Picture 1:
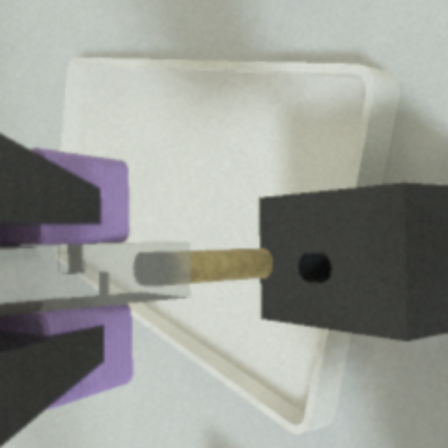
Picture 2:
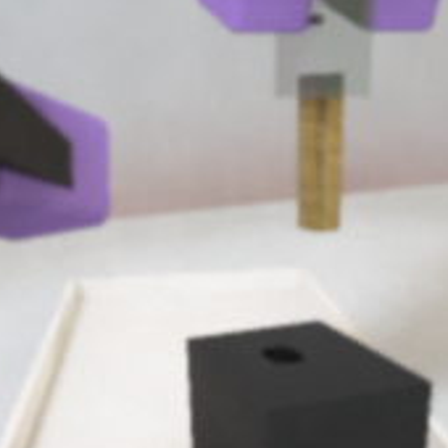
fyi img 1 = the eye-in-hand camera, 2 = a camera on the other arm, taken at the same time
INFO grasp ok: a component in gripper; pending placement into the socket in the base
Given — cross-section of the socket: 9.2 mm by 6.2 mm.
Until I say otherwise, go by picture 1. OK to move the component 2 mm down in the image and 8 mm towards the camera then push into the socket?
No. That move goes the wrong way. Shift the component 2 mm down in the image and 8 mm away from the camera. Then guide it straight in.
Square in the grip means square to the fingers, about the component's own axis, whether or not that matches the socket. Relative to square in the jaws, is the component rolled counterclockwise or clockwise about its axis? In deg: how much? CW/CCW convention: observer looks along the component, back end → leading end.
0°
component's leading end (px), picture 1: (257, 262)
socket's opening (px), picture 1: (314, 267)
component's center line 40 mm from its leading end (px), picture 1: (21, 276)
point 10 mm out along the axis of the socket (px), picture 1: (278, 270)
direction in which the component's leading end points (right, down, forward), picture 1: [0.81, -0.02, 0.59]
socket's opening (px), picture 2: (282, 355)
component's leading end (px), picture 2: (318, 228)
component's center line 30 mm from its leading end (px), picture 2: (322, 6)
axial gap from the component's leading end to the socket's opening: 23 mm
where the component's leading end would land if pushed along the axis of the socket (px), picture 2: (315, 368)
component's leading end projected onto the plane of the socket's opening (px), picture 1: (345, 257)
